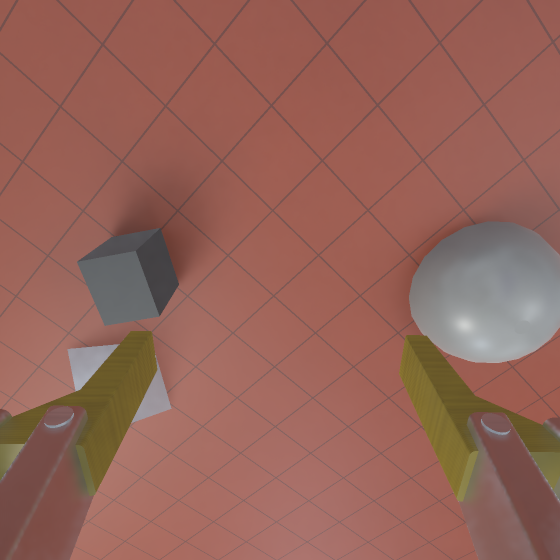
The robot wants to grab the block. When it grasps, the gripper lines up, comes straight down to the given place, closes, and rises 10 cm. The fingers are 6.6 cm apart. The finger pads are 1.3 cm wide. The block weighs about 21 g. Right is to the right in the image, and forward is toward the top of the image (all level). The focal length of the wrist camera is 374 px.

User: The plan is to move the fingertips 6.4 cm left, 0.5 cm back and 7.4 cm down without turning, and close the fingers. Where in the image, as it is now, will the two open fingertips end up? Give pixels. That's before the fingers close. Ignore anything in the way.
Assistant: (65, 266) and (211, 268)

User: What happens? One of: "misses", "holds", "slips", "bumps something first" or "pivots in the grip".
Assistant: holds

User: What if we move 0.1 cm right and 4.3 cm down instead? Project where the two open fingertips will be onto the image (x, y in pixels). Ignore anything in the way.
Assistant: (194, 284) and (371, 287)
